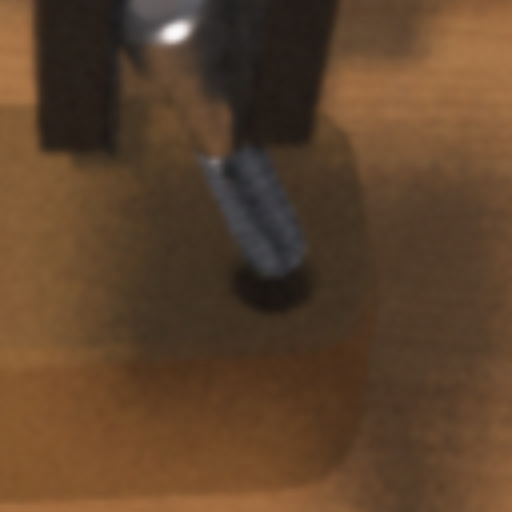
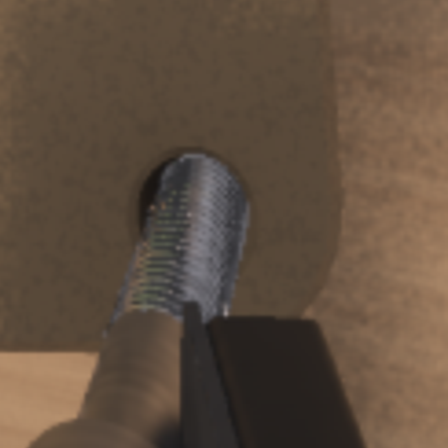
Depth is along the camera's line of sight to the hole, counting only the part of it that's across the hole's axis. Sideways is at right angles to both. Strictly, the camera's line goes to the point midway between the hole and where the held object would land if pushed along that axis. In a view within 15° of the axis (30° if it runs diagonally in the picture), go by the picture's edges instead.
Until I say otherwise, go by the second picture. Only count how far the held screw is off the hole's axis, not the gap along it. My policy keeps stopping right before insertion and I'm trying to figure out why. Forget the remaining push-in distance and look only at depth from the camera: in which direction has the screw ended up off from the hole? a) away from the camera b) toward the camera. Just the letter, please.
b

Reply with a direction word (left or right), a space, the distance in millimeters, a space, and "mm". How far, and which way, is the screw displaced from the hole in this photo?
right 1.6 mm

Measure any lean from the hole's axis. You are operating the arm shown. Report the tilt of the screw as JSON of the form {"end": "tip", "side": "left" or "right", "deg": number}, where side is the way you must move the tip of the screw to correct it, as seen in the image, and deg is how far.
{"end": "tip", "side": "left", "deg": 19}
